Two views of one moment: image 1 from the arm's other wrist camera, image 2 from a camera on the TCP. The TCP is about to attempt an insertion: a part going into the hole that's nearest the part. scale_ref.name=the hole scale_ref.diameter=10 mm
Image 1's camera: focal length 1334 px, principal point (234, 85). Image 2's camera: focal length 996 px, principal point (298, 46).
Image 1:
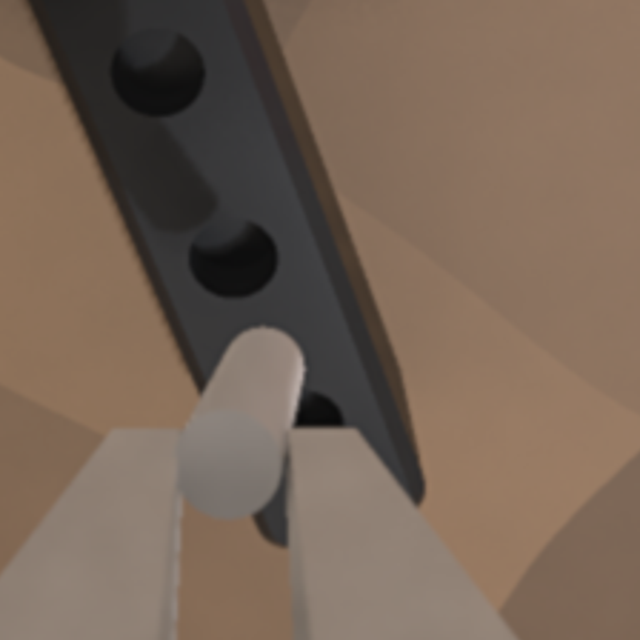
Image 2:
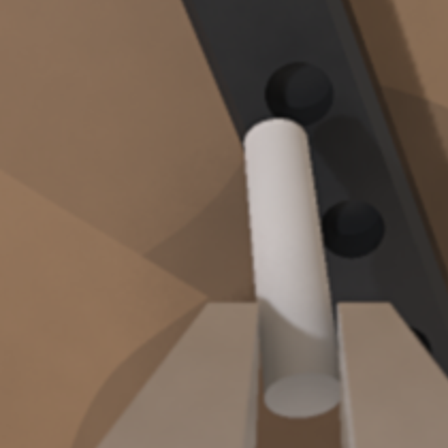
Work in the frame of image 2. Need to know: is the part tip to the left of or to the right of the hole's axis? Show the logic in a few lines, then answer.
Tip at (275, 142), hole at (299, 94)
Gap along the axis ≈ 20.0 mm
Pushed straight in, it lands at (278, 85)
Its miss has a component of 20.7 px to the left
Scale that way ≈ 6.99 px/mm
Offset = 20.7 / 6.99 = 3.0 mm
=> Left
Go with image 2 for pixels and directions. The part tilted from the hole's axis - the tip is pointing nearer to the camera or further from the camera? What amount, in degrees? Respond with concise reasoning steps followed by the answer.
Tip at (275, 142)
30 mm back along its center line: (299, 351)
If it were straight, that would be at (268, 270)
The difference has a component of 92.8 px further from the camera
At about 8.86 px/mm, that's 92.8 / 8.86 = 10.5 mm
Its rear end leans asin(10.5 / 30) = 20° that way, so its tip points nearer to the camera
=> Nearer, 20 deg
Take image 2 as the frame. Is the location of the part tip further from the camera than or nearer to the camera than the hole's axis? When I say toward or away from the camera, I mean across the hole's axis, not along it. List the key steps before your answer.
Image 2: tip at (275, 142), hole at (299, 94)
Image 1: tip at (263, 367), hole at (233, 258)
Let g be the gap along the axis, d the offset away from image 2's camera, and s the offset to the right in image 2
s ≈ -3.0 mm
In image 2 it looks 5.9 mm out along the axis: 0.36 g + 0.93 d + 0.03 s = 5.9
In image 1 it looks 10.4 mm out along the axis: 0.46 g - 0.89 d - 0.02 s = 10.4
Solving: g = 20.0 mm, d = -1.3 mm
=> Nearer
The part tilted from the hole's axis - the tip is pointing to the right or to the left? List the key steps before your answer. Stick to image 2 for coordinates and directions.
Tip at (275, 142)
30 mm back along its center line: (299, 351)
If it were straight, that would be at (268, 270)
The difference has a component of 32.7 px to the right
At about 10.23 px/mm, that's 32.7 / 10.23 = 3.2 mm
Its rear end leans asin(3.2 / 30) = 6° that way, so its tip points to the left
=> Left
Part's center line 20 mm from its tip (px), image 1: (245, 415)
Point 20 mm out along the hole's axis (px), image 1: (233, 355)
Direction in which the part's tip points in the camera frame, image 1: [0.10, 0.02, 1.00]
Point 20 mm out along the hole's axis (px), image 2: (299, 152)
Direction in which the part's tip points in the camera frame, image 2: [-0.10, -0.63, 0.77]
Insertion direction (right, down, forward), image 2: [0.00, -0.31, 0.95]
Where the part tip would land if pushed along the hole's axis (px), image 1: (259, 270)
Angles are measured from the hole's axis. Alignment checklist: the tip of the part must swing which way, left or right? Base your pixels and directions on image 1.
left
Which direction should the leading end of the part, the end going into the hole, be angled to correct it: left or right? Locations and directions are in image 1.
left
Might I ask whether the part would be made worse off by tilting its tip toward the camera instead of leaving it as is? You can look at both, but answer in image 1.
No
